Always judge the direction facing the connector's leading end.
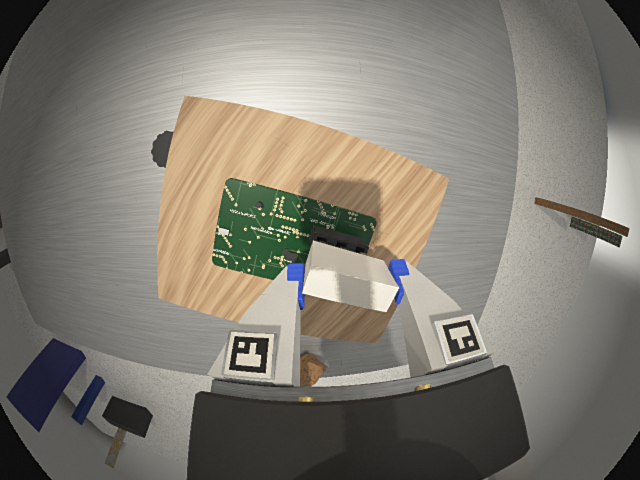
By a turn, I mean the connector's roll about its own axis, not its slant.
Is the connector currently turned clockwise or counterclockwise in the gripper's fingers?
counterclockwise

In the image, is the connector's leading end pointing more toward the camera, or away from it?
away
